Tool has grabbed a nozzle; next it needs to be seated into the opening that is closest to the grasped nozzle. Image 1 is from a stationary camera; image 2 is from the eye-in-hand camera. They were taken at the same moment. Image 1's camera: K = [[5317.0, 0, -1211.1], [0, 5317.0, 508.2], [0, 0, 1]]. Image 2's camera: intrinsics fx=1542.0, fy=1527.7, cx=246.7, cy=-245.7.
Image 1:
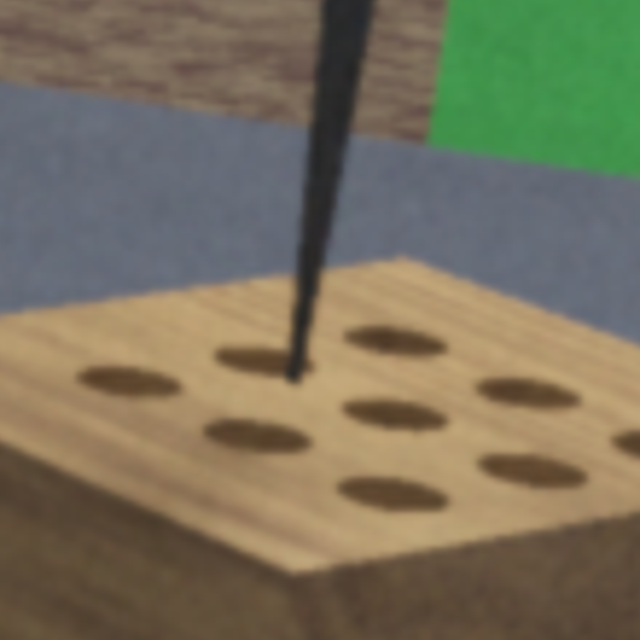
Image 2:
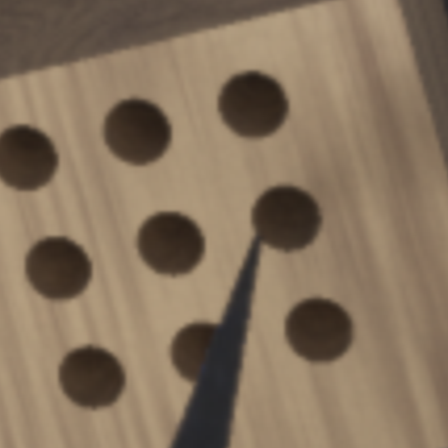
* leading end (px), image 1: [293, 383]
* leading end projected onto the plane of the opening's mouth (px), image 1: [286, 431]
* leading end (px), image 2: [257, 239]

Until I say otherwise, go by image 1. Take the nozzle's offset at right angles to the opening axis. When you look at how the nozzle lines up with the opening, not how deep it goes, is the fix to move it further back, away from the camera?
No

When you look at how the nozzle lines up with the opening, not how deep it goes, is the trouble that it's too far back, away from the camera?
Yes
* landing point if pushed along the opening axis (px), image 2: [261, 225]

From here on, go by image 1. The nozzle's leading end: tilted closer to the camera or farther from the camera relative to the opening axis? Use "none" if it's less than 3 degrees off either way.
none
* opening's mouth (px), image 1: [257, 436]
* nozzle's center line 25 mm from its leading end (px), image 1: [344, 33]
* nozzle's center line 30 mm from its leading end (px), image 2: [215, 392]
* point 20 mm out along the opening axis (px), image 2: [264, 308]

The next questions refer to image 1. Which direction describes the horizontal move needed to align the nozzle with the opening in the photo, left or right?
Left

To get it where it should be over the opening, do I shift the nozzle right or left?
left
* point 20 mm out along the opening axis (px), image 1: [297, 158]
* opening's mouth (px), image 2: [286, 218]
